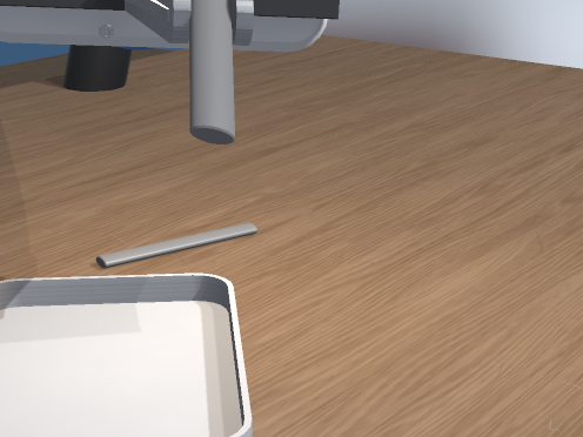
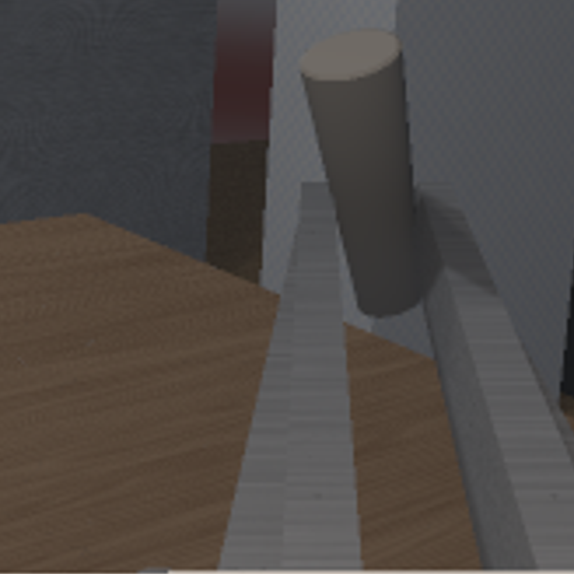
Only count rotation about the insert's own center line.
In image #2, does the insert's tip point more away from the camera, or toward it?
away
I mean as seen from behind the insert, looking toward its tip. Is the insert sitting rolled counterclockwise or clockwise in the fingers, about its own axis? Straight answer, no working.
counterclockwise
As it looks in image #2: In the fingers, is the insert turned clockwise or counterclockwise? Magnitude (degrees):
12.1 deg counterclockwise
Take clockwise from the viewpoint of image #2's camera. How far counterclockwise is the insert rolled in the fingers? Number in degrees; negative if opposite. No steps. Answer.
12.1
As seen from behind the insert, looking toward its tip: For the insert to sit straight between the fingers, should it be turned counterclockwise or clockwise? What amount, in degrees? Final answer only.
12.1 deg clockwise
